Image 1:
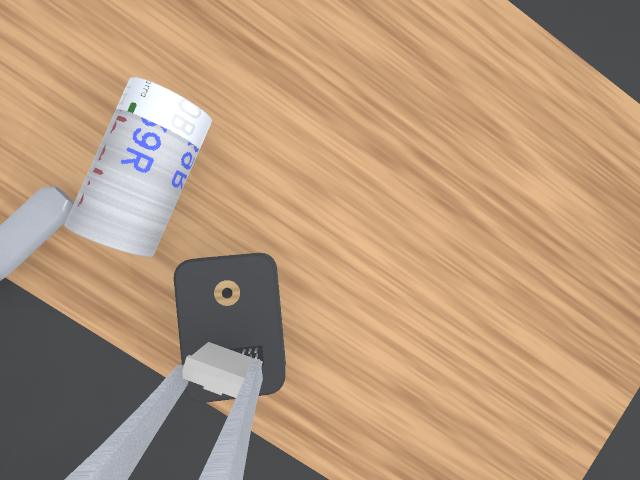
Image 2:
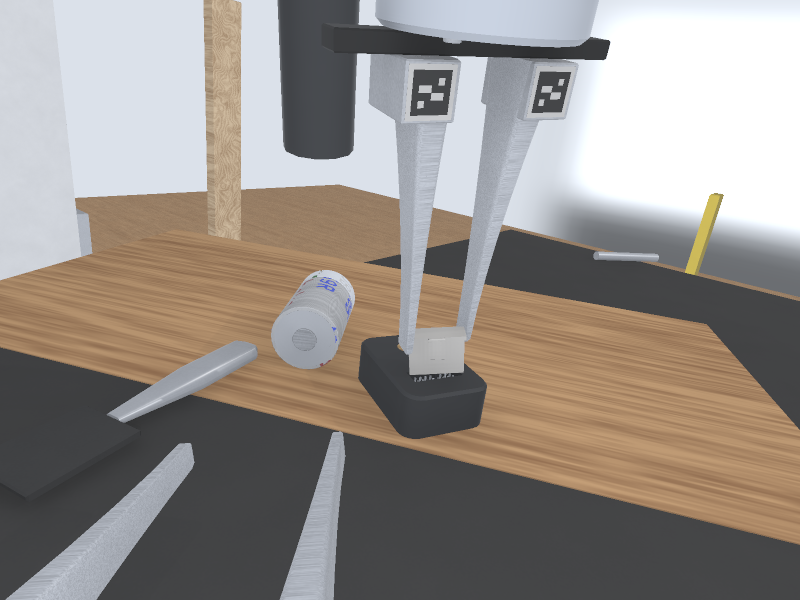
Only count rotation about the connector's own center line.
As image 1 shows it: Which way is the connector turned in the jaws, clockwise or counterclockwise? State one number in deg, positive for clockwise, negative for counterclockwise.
23.2

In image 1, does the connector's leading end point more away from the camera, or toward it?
away
